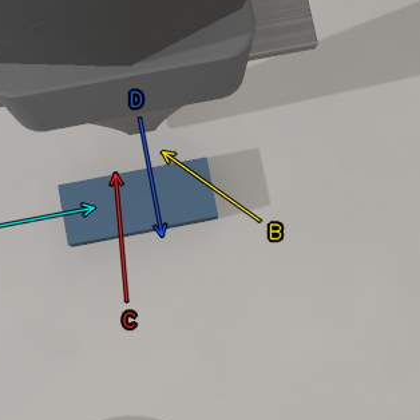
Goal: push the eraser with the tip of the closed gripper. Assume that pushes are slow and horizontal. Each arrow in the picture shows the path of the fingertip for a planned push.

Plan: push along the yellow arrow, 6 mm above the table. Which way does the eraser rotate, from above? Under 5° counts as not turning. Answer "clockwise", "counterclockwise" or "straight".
counterclockwise
